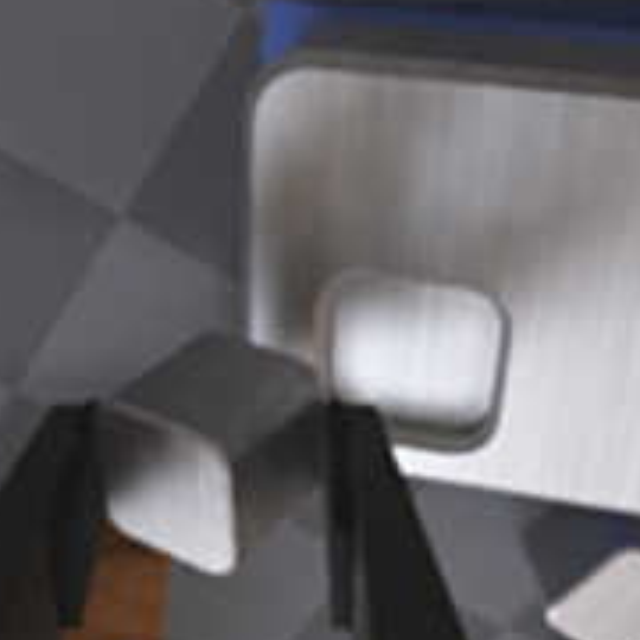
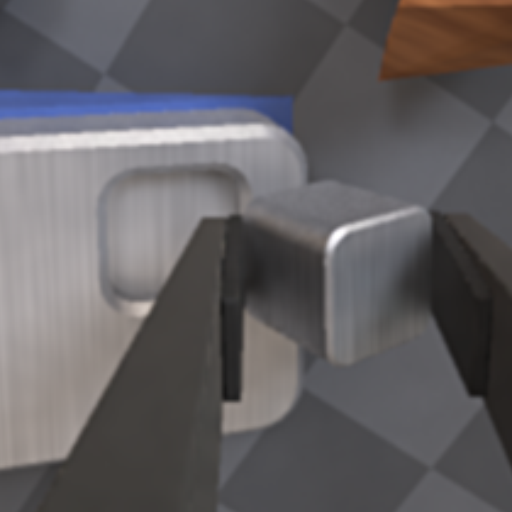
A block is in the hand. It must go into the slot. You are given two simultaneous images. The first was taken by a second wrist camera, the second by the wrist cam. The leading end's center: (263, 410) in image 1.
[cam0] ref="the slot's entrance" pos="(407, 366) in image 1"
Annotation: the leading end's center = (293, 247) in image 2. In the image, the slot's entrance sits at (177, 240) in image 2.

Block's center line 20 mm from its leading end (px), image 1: (163, 488)
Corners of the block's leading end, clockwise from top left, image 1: (202, 327), (324, 368), (324, 492), (210, 447)
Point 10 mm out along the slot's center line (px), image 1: (394, 403)
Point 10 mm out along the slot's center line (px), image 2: (187, 262)
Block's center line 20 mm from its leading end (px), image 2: (382, 285)
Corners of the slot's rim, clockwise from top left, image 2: (106, 179), (243, 170), (242, 295), (110, 310)
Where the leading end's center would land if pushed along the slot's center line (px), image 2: (270, 220)
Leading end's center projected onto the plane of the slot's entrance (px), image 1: (289, 362)
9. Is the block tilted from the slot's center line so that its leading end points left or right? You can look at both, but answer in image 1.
Right
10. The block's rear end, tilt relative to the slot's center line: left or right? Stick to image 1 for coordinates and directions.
Left
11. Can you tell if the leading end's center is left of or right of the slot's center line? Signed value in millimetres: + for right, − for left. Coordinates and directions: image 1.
-14.8
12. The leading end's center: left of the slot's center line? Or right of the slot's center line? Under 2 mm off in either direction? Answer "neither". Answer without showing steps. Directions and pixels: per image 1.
Left
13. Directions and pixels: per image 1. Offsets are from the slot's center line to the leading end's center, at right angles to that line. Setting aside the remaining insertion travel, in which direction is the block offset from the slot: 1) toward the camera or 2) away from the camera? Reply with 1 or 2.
2
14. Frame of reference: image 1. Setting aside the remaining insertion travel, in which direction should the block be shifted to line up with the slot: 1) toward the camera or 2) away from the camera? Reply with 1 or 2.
1
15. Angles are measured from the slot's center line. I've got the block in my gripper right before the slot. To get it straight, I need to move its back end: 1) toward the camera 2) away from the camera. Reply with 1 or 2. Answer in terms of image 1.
1
